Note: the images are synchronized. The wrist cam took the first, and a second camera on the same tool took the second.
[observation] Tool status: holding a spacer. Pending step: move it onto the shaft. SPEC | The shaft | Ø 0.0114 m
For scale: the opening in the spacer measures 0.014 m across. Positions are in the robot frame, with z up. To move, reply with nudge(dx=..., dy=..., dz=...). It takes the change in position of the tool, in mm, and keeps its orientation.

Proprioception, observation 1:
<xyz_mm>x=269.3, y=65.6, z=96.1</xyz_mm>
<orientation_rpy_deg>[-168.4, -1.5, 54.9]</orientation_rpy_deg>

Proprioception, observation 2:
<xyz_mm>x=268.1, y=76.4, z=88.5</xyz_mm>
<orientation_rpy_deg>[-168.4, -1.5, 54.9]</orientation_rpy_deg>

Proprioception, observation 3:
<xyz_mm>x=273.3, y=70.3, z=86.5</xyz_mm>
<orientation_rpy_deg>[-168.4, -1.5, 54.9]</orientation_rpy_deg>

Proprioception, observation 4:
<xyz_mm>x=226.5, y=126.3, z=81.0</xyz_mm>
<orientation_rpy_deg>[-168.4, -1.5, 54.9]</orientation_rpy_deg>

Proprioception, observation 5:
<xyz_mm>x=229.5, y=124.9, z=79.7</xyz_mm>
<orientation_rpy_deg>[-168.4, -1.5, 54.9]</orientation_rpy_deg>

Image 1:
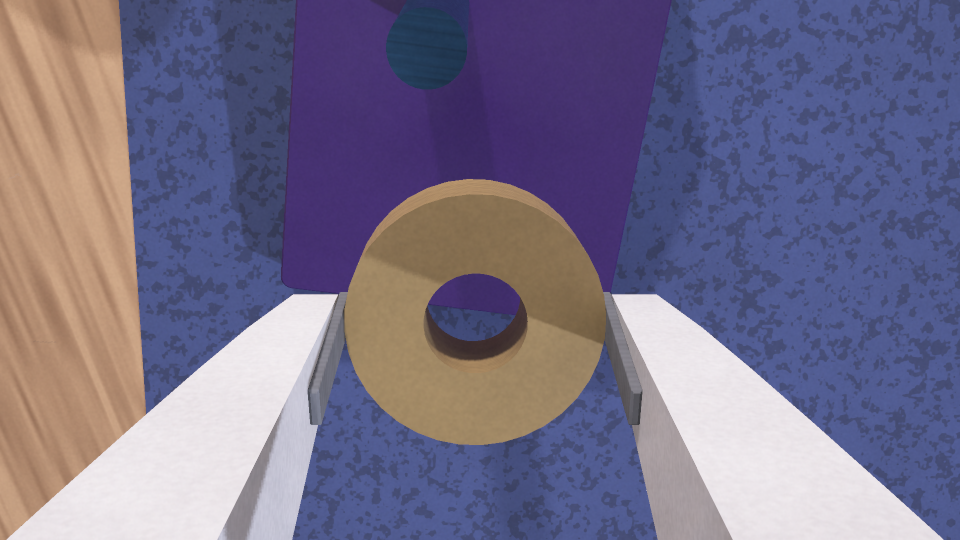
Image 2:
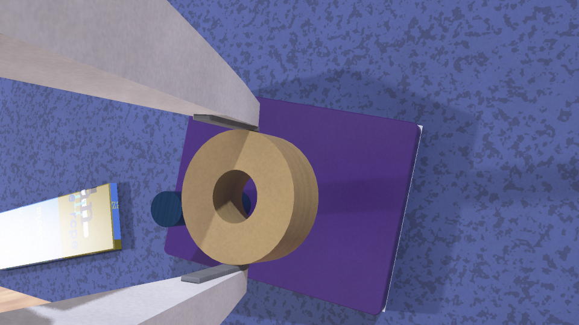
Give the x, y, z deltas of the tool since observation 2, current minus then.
x=-38.6, y=48.5, z=-8.8
